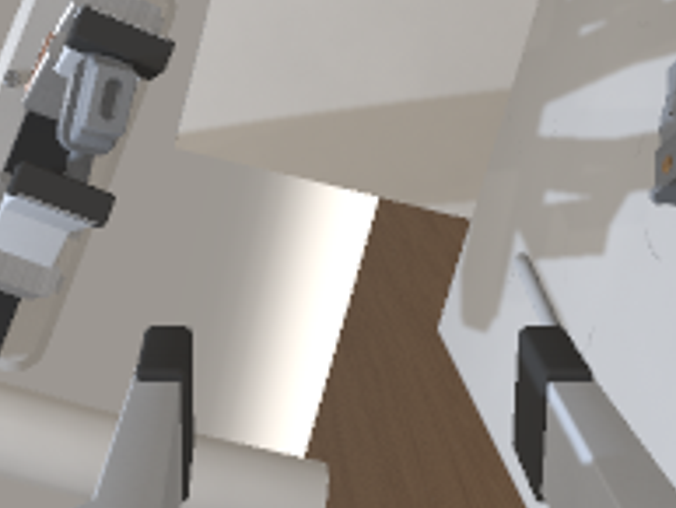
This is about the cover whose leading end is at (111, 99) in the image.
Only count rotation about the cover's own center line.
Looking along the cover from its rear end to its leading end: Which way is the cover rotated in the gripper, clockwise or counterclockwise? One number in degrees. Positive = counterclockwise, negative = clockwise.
-9
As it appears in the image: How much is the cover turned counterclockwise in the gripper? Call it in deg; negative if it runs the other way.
9
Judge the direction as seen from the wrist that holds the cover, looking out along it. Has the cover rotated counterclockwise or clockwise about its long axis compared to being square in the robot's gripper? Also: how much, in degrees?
9 degrees clockwise
